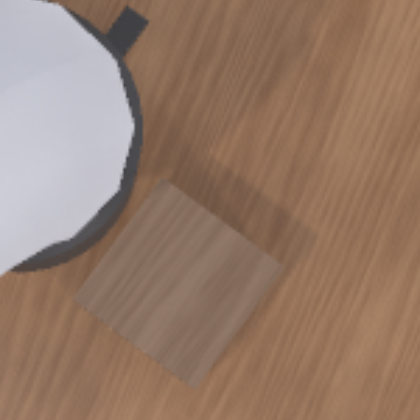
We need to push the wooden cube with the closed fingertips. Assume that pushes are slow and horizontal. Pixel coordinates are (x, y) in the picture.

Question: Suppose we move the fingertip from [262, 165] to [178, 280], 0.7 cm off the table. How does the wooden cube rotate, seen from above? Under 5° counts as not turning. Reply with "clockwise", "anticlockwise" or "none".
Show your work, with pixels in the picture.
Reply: In the picture, it goes mostly down.
The center of mass is at [176, 284].
The push's line passes through the center of mass.
Pushing down, through the center of mass, slides it with almost no turn.
Answer: none
